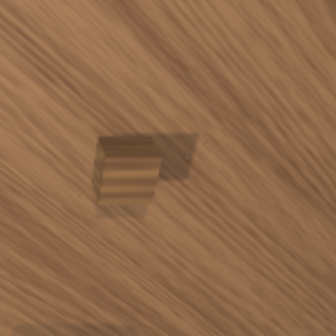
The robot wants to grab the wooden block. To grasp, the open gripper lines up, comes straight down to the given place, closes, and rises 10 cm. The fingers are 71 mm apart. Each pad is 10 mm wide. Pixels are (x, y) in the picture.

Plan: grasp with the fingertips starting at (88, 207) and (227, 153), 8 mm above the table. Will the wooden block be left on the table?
Yes.
